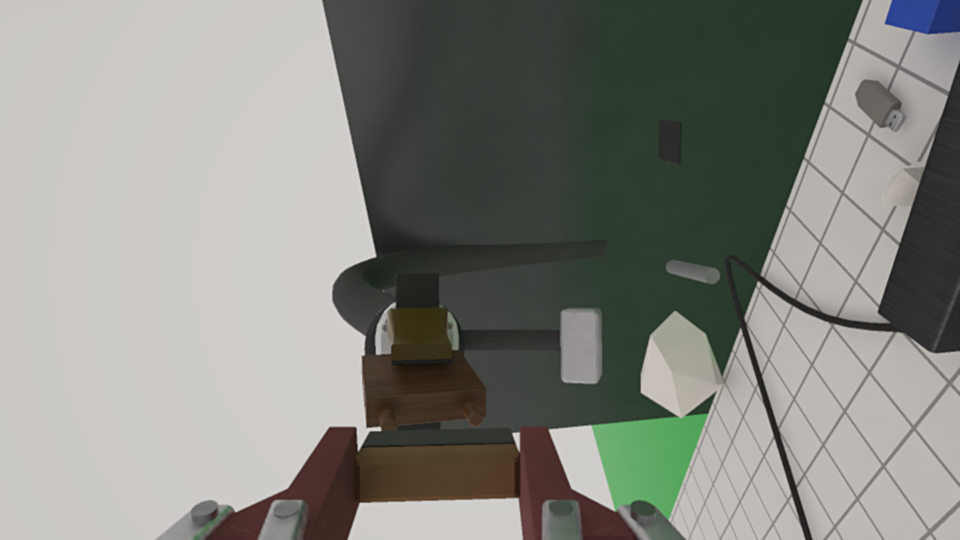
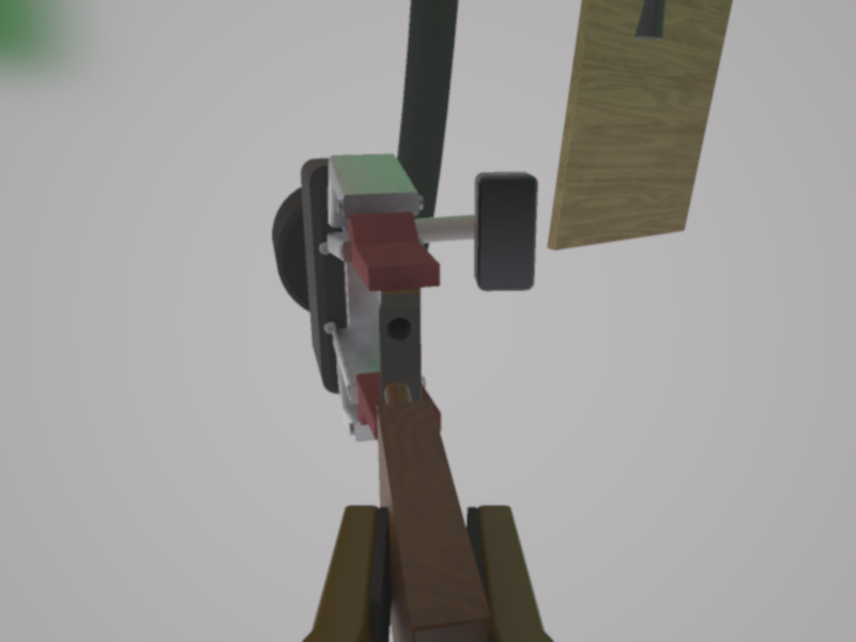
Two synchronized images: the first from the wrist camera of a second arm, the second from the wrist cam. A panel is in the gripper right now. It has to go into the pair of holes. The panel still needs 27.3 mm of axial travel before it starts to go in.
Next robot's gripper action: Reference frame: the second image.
Tilt the panel's back end 10° to the left and 10° nearer to the camera, pivoting on its tip. Move the panel 3.0 mm nearer to the camera. Then guide it straight in.

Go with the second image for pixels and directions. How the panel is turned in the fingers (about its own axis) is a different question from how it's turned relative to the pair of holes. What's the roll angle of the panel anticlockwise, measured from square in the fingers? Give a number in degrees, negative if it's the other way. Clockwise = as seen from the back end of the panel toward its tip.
-1
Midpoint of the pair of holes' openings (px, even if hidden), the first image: [440, 448]
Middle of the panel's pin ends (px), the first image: [433, 423]
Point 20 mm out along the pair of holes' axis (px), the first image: [442, 429]
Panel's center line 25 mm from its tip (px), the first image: [423, 396]
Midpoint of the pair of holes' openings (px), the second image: [400, 378]
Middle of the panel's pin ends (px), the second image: [396, 438]
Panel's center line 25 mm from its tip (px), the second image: [411, 519]
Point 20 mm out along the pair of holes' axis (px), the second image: [397, 413]
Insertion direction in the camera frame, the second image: [0.00, -0.34, 0.94]
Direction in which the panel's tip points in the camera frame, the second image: [-0.16, -0.51, 0.84]
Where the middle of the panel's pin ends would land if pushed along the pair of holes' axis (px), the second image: [400, 388]
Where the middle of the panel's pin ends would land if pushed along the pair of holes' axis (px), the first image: [429, 449]

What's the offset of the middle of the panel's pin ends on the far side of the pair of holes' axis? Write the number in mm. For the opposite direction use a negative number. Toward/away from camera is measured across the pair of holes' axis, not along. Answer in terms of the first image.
0.4
